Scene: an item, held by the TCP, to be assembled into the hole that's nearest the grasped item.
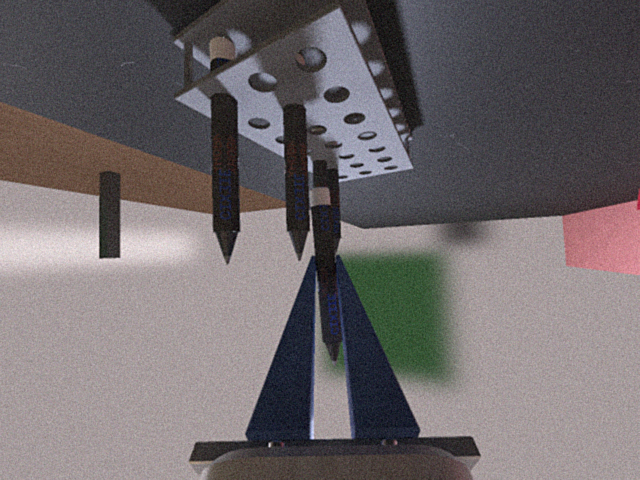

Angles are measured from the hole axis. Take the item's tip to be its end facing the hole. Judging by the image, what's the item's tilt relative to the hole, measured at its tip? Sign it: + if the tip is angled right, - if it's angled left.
-3.0°
